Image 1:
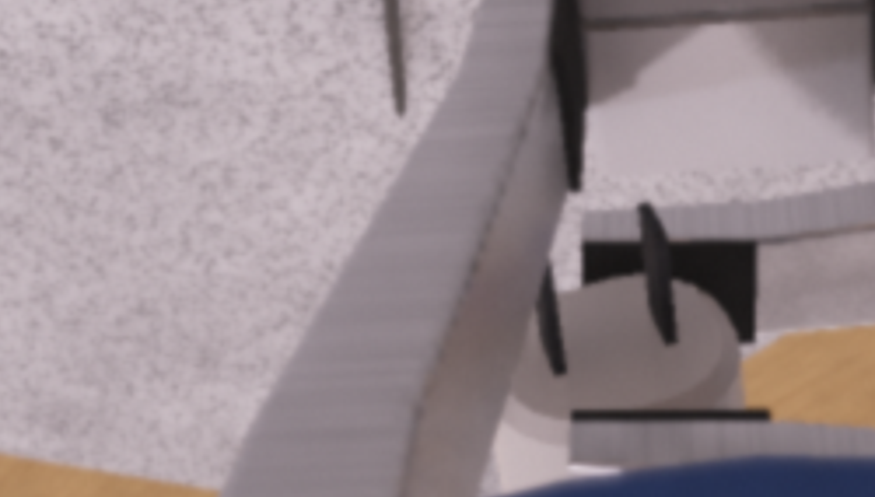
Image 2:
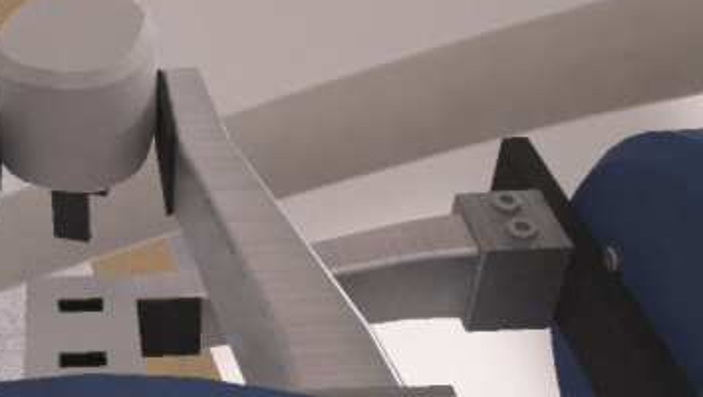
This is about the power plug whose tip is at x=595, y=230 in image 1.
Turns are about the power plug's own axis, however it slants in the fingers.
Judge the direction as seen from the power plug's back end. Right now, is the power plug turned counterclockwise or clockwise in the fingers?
Clockwise

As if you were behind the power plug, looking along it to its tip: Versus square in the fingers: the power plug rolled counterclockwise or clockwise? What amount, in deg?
17° clockwise

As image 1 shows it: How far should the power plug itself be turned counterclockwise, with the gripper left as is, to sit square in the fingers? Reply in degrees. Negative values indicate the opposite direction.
-17
